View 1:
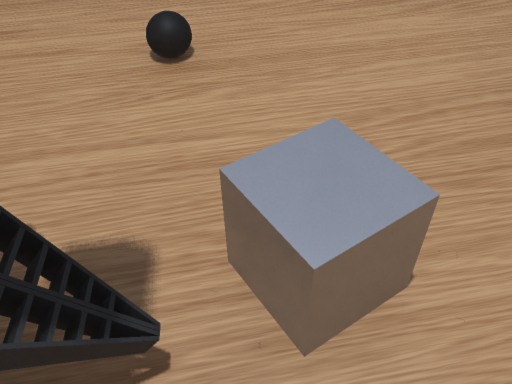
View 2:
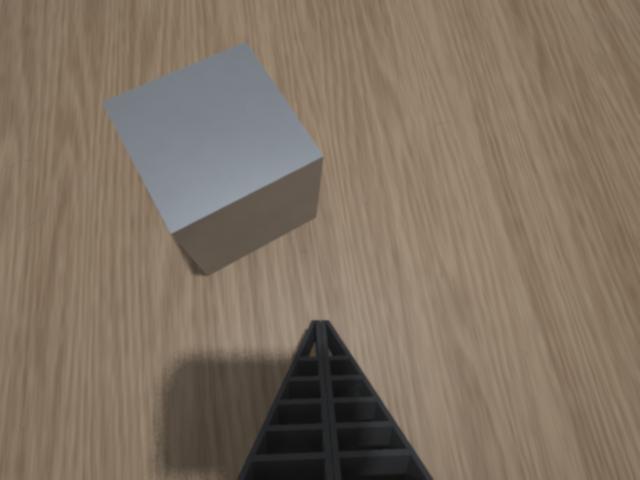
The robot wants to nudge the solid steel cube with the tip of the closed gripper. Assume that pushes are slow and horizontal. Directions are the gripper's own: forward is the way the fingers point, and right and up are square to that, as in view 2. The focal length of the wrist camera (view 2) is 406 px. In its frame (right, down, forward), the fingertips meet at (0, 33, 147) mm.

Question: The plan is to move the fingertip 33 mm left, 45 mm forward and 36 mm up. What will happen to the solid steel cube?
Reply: It slides along with almost no turn.

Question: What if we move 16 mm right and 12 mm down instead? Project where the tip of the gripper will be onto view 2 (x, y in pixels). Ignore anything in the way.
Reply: (360, 351)
